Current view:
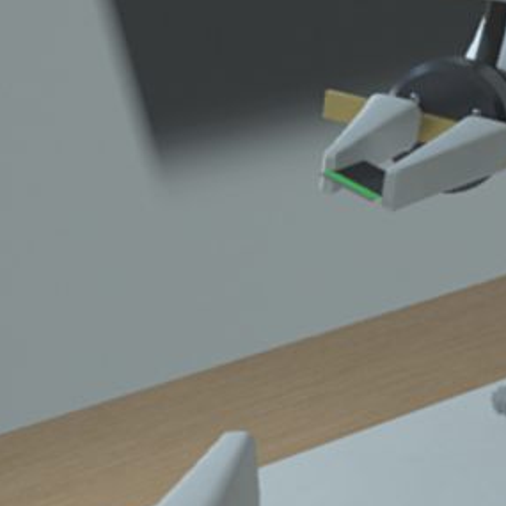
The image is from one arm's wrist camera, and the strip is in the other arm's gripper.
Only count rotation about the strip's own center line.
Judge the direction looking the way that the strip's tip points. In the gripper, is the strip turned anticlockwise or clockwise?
anticlockwise

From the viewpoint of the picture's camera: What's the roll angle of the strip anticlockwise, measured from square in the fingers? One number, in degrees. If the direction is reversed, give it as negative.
-12
